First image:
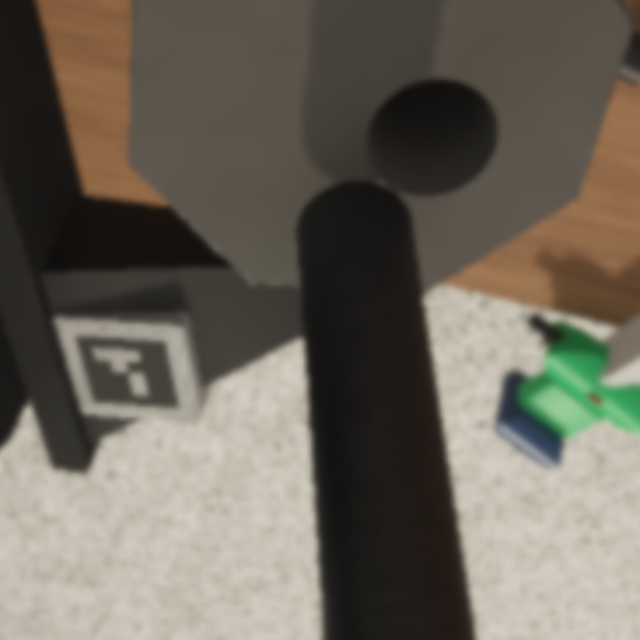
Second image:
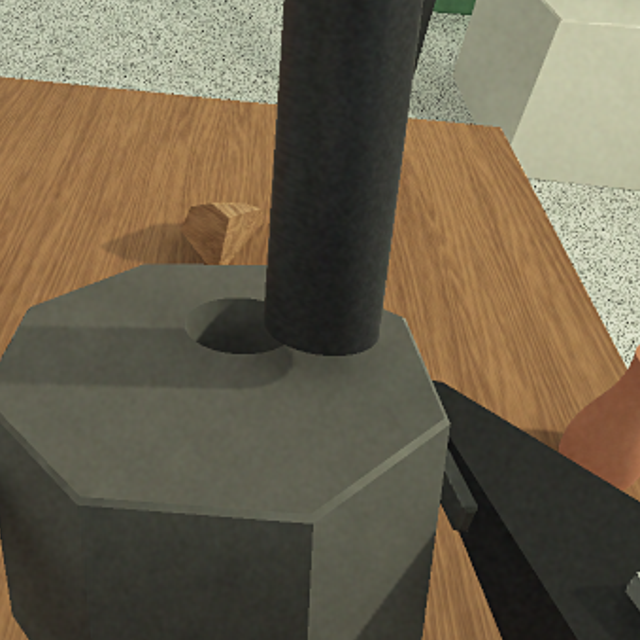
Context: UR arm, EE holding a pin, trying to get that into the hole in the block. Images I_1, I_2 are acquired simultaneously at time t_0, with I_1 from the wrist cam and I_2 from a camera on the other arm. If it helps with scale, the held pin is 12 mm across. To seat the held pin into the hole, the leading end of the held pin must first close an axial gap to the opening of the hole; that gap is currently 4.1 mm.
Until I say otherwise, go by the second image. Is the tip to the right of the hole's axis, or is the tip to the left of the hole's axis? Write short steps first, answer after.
Tip at x=320, y=325, hole at x=239, y=324
Gap along the axis ≈ 4.1 mm
Pushed straight in, it lands at x=318, y=358
Its miss has a component of 79.7 px to the right
Scale that way ≈ 8.94 px/mm
Offset = 79.7 / 8.94 = 8.9 mm
Answer: Right
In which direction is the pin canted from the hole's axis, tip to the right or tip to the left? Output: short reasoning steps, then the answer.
Tip at x=320, y=325
30 mm back along its center line: x=347, y=41
If it were straight, that would be at x=333, y=42
The difference has a component of 14.2 px to the right
At about 11.36 px/mm, that's 14.2 / 11.36 = 1.2 mm
Its tail end leans asin(1.2 / 30) = 2° that way, so its tip points to the left
Answer: Left
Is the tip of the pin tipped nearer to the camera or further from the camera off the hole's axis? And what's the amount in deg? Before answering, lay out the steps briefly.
If it were straight, the pin would be seen about 60° from end-on
It's seen about 61° from end-on
Its tail end leans 61 - 60 = 1° further from the camera, so its tip points nearer to the camera
Answer: Nearer, 1 degree
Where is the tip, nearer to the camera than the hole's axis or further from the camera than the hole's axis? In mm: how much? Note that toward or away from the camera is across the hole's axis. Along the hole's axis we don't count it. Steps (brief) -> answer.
The second image: tip at x=320, y=325, hole at x=239, y=324
The first image: tip at x=354, y=229, hole at x=432, y=139
Let g be the gap along the axis, d the offset away from the second image's camera, and s the offset to the right in the second image
s ≈ 8.9 mm
In the second image it looks 0.1 mm out along the axis: 0.86 g + 0.5 d - 0.03 s = 0.1
In the first image it looks -9.5 mm across the axis (right is positive): 0.91 d - 0.41 s = -9.5
Solving: g = 4.2 mm, d = -6.4 mm
Answer: Nearer, 6.4 mm
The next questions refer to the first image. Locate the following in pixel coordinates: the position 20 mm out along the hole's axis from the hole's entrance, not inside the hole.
x=455, y=259
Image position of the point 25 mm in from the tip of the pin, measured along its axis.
x=373, y=400
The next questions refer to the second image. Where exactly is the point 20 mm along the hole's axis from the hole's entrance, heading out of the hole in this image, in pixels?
x=239, y=166
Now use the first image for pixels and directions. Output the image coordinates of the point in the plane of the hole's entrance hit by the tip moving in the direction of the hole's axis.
x=351, y=206
